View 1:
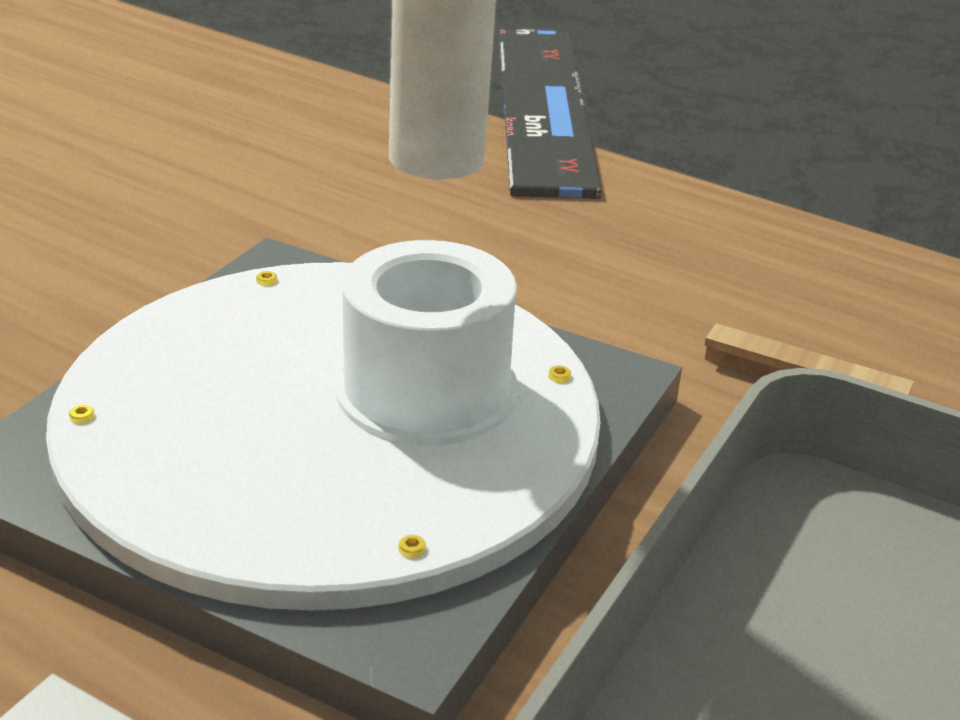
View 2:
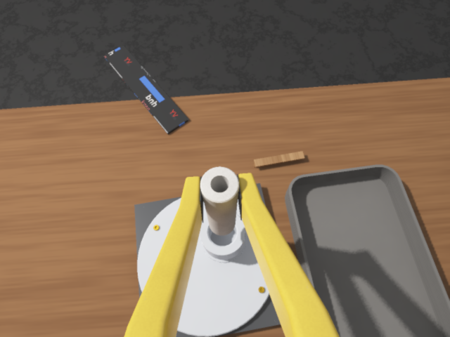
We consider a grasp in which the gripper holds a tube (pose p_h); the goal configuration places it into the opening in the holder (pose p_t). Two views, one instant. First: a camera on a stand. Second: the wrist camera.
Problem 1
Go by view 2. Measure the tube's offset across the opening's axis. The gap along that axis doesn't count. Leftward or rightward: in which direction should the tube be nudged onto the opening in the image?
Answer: Leftward

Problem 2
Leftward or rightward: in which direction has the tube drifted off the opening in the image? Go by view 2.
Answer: Rightward

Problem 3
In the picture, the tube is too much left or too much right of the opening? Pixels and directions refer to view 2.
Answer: Too much right
